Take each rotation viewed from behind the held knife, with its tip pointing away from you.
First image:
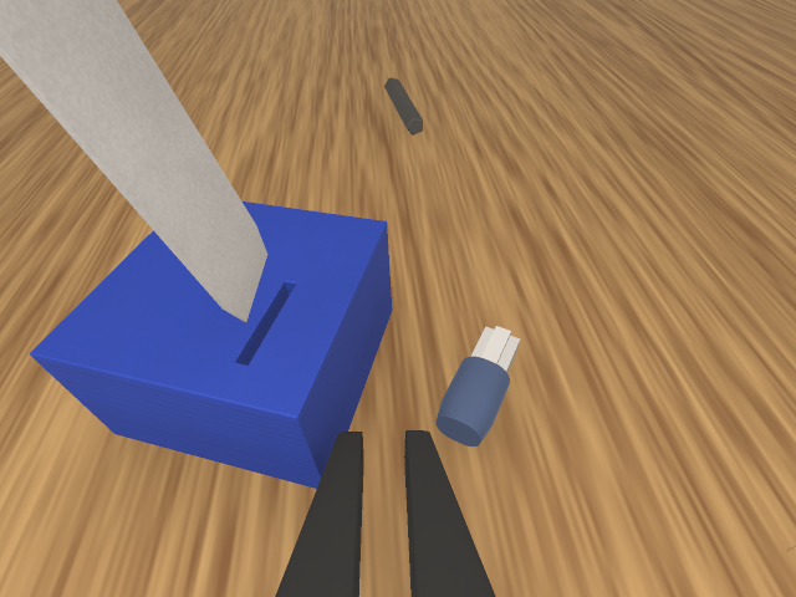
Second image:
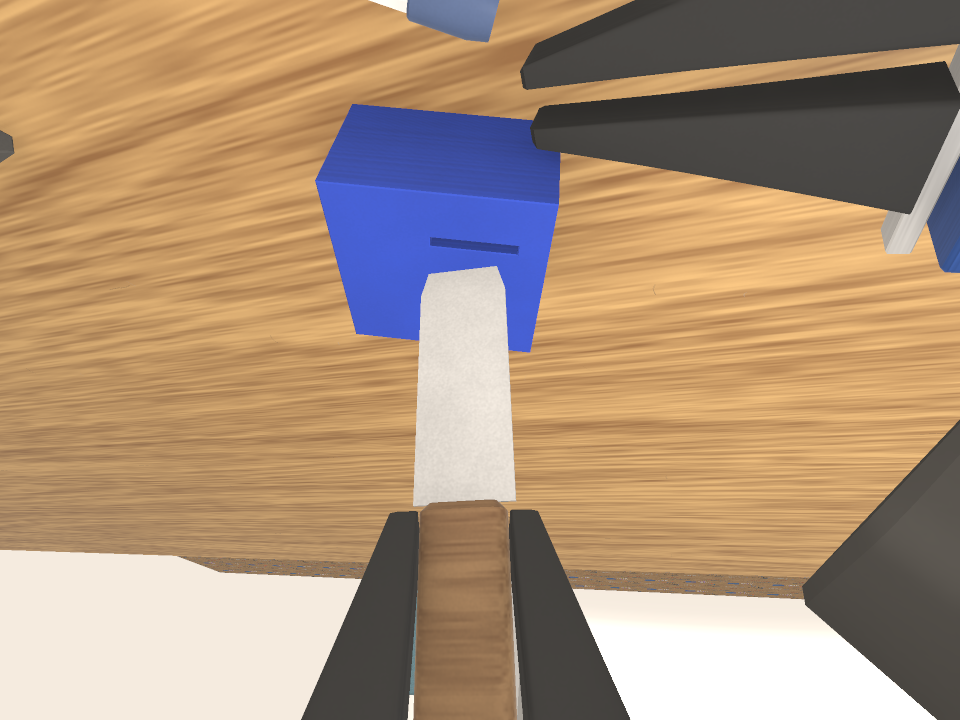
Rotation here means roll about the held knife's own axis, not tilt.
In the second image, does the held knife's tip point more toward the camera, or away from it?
Away
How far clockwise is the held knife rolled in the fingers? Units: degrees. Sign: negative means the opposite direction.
-11.0
